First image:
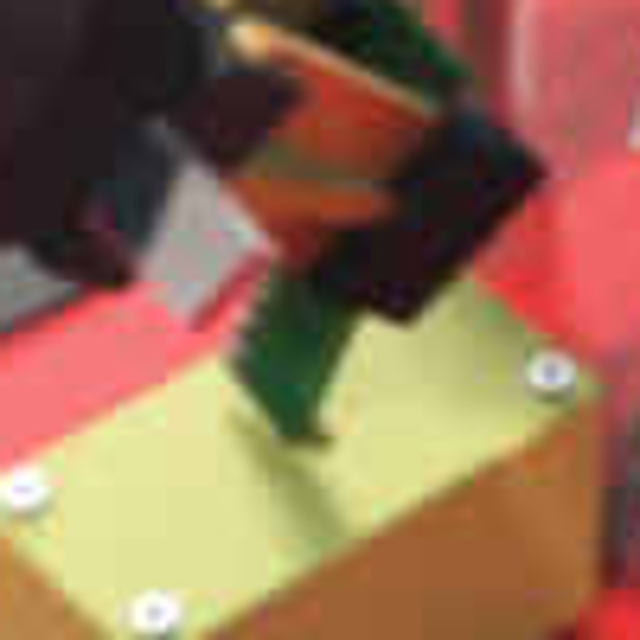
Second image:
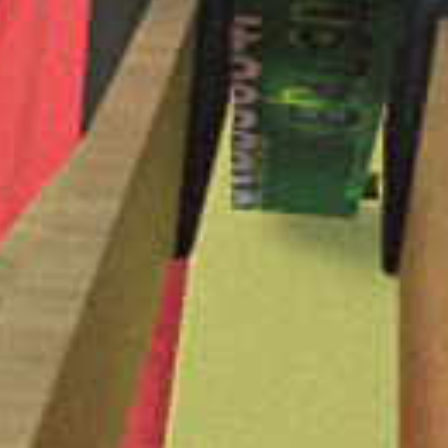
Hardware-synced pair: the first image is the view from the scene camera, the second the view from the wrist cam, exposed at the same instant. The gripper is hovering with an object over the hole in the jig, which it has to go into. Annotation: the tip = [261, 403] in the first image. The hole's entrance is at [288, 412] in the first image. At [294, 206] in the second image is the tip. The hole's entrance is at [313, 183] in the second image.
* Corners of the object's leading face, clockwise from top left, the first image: [219, 363], [231, 359], [303, 444], [291, 449]
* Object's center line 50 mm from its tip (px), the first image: [385, 123]
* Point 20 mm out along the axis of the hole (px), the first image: [283, 298]
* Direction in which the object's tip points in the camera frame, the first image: [-0.36, 0.74, 0.57]
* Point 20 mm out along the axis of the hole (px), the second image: [281, 163]
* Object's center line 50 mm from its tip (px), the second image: [320, 11]
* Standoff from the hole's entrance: 2.2 mm
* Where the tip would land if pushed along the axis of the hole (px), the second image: [298, 207]
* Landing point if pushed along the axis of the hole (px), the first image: [262, 415]

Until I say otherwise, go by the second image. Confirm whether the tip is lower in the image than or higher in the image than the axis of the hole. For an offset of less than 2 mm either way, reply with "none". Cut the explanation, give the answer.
Lower

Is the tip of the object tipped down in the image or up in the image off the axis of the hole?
Down

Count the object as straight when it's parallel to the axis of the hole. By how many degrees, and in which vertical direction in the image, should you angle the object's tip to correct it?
15° up

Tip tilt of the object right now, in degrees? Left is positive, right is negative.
+13°

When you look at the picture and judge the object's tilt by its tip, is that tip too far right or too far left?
The tip is too far left.

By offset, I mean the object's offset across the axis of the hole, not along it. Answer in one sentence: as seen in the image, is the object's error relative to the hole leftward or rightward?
Its error is leftward.
